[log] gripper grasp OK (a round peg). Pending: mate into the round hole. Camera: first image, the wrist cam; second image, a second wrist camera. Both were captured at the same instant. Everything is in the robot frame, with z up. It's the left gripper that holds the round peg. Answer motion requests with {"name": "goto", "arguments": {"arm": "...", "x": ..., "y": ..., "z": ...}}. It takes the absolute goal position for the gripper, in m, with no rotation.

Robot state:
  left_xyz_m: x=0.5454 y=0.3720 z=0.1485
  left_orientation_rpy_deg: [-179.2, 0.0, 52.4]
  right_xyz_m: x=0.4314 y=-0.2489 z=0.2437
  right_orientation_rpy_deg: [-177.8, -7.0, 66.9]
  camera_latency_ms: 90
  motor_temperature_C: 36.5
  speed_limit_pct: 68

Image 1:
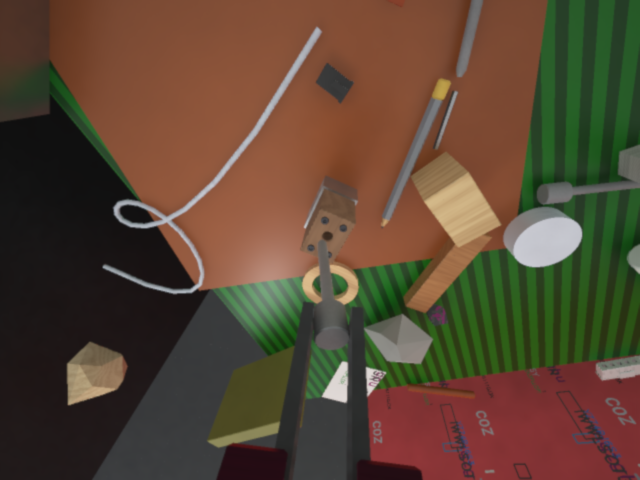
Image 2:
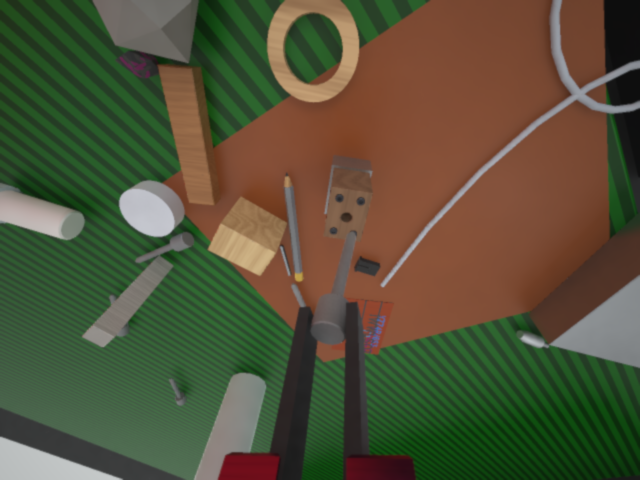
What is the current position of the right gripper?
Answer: x=0.4314 y=-0.2489 z=0.2437
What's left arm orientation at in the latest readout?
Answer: [-179.2, 0.0, 52.4]
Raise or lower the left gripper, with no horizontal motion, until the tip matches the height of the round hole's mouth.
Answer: {"name": "goto", "arguments": {"arm": "left", "x": 0.5454, "y": 0.3720, "z": 0.1371}}
